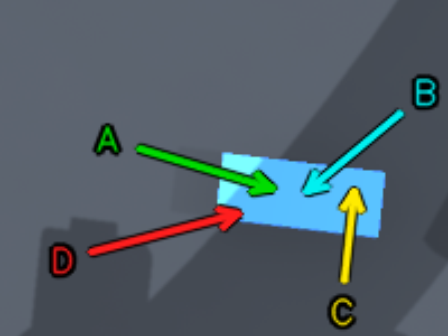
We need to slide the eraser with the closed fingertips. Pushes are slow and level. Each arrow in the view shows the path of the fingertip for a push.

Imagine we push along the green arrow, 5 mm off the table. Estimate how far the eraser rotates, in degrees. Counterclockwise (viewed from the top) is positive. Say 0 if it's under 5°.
0
